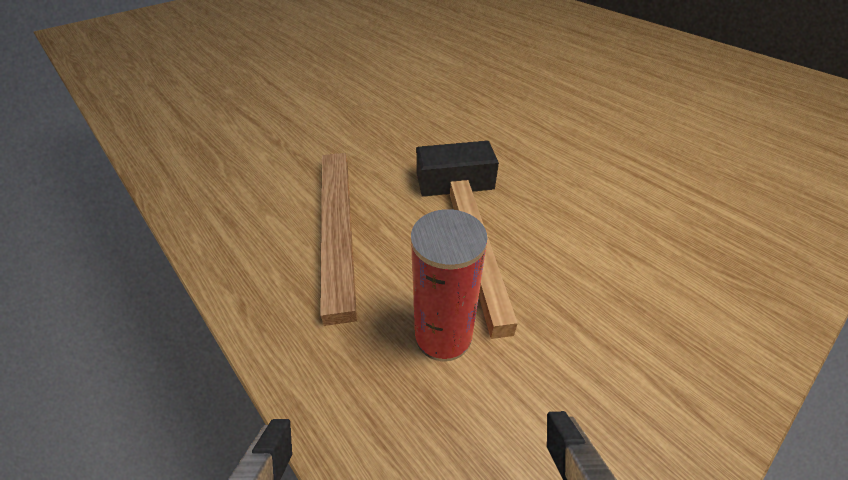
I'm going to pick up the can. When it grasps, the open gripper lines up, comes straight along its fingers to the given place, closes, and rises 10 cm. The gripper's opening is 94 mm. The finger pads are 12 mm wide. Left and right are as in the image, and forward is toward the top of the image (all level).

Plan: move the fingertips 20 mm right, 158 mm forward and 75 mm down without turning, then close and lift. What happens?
It's held firmly, and lifts cleanly.

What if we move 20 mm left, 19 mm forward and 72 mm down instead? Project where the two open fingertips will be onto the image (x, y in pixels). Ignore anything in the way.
[293, 445] and [472, 440]

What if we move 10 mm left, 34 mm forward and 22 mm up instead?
[270, 325] and [514, 318]

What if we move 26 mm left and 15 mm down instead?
[234, 450] and [472, 443]

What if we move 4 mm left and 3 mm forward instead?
[283, 428] and [534, 421]
